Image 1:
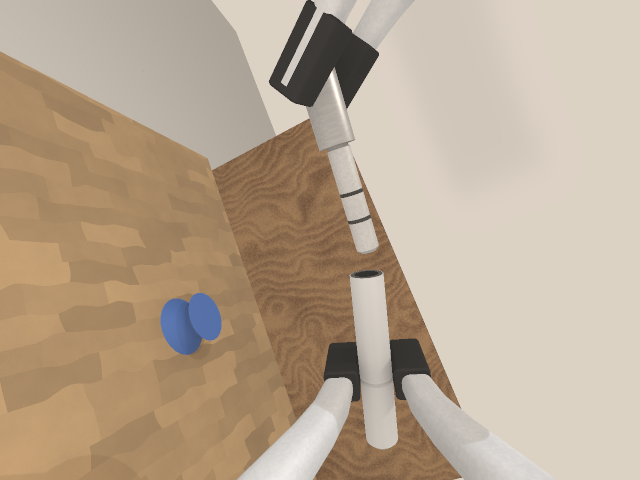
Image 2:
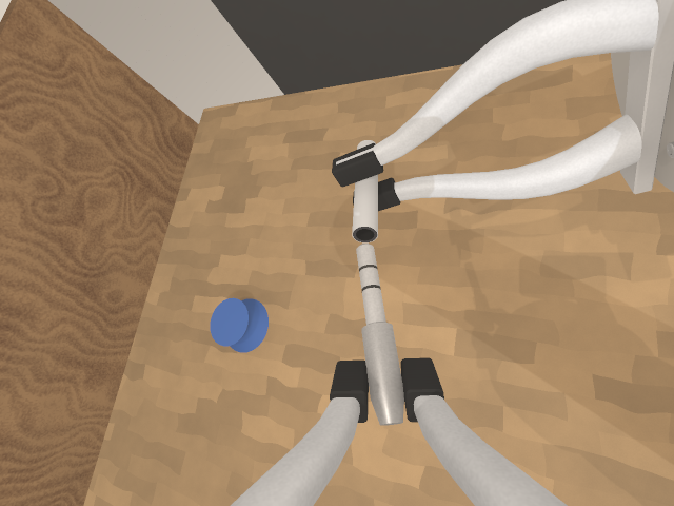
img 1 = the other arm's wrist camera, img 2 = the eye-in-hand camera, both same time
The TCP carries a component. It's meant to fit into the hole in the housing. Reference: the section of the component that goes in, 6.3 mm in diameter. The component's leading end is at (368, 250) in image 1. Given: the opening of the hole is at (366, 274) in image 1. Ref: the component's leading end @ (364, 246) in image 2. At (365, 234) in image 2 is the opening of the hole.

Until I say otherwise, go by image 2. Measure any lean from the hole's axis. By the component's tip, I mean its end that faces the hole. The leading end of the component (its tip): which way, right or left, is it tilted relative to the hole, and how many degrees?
Left, 9°
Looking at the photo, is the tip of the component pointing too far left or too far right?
It's pointing too far left.
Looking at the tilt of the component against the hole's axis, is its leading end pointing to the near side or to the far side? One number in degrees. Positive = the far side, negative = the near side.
-8
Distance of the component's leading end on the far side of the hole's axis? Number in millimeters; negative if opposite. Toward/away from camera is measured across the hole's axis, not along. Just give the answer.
-1.4
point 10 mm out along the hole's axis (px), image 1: (363, 239)
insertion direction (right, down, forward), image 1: [0.11, 0.98, 0.13]
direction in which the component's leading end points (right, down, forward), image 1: [0.30, 0.93, 0.19]
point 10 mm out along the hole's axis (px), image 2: (364, 256)
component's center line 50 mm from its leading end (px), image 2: (387, 394)
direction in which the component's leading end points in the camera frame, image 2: [-0.09, -0.86, 0.50]
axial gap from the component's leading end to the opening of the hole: 6.7 mm
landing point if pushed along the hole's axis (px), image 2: (365, 232)
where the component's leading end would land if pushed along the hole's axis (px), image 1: (370, 274)
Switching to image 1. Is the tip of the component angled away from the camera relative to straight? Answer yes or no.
yes
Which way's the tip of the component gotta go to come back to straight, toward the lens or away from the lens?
Toward
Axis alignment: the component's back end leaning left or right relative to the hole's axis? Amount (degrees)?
left, 11°
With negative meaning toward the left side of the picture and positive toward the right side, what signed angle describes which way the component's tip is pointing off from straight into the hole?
+11°
